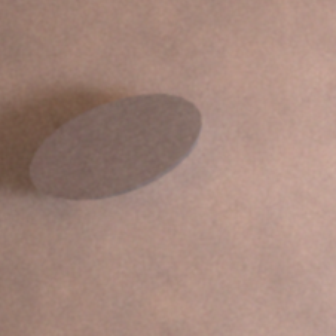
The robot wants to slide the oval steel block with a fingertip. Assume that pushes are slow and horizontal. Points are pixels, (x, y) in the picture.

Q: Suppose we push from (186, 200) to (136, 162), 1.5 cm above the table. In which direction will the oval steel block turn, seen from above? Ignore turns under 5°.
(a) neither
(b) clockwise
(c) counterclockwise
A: a

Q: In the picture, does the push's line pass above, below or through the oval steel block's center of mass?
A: Through it

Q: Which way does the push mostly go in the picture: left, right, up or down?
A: left
